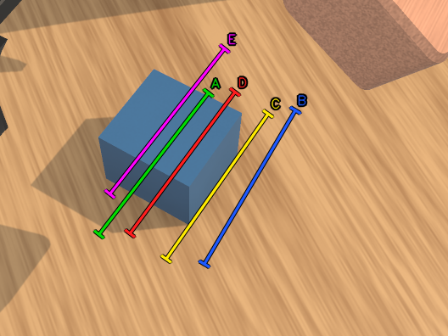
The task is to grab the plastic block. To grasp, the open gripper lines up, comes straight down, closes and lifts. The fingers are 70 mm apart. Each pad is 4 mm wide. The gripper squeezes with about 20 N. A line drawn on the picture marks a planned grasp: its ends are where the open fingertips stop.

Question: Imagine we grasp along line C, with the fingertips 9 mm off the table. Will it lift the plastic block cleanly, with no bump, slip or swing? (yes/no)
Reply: no
